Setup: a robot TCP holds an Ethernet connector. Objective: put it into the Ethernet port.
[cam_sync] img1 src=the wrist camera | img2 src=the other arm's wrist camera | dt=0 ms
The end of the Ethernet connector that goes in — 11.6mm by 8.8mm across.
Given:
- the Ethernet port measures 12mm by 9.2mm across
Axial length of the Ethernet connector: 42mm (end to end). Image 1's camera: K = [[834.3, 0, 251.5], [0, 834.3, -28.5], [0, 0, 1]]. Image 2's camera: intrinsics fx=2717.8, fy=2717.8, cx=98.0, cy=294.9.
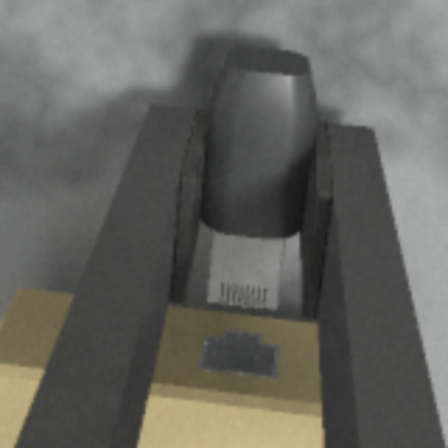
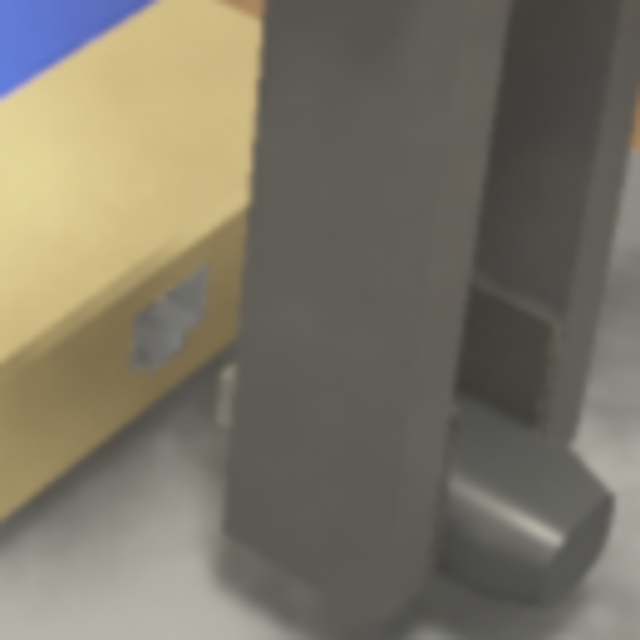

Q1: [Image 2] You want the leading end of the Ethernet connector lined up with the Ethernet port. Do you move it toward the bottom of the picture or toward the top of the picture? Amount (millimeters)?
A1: up, 0.9 mm
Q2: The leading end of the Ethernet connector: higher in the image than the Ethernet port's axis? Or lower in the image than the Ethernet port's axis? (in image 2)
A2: lower
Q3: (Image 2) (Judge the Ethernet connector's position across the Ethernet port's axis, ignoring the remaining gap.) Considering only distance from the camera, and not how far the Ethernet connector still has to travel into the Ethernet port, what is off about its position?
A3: It is too far from the camera
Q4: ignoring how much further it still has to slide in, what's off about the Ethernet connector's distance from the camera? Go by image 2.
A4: it's too far
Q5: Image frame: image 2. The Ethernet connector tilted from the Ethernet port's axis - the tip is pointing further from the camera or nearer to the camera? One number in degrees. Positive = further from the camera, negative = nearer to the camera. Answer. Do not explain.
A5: 0
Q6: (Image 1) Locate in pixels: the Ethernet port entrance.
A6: (240, 356)
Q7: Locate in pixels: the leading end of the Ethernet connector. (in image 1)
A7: (243, 294)
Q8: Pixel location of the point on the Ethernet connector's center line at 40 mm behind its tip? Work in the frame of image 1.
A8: (266, 73)
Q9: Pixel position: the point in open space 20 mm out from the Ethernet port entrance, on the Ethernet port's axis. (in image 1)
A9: (251, 253)
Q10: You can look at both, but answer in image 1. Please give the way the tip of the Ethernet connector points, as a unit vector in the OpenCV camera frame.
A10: [-0.09, 0.96, 0.25]
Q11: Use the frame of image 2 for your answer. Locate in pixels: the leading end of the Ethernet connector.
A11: (249, 371)
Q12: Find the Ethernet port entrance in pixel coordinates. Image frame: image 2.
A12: (169, 318)
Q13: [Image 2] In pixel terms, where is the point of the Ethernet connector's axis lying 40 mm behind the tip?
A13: (561, 542)
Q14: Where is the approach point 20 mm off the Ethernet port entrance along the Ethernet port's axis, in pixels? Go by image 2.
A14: (315, 397)
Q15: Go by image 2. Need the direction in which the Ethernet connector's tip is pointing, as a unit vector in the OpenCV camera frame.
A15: [-0.77, -0.42, 0.48]
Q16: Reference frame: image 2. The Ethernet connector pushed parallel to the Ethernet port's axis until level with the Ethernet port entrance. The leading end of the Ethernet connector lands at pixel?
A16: (171, 328)
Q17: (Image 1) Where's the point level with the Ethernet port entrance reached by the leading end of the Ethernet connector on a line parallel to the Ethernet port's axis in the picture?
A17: (237, 348)
